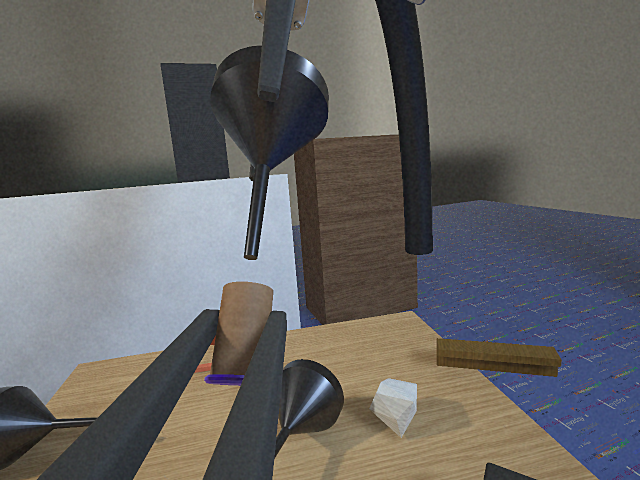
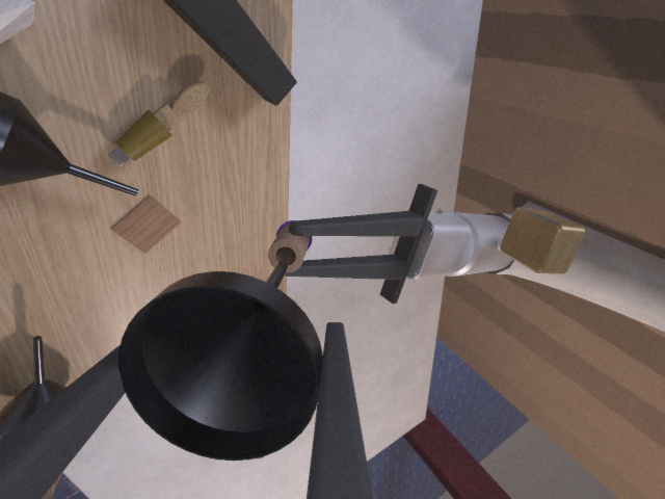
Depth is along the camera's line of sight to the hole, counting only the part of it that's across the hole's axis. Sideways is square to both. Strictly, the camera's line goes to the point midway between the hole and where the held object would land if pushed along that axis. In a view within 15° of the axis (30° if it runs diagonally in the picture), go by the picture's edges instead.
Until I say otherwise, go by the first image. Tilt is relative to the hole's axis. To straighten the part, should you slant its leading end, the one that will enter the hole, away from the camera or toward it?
away
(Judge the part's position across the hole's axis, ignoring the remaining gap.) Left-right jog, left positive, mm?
-1 mm
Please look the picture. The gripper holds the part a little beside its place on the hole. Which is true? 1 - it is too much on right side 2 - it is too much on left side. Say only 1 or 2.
2
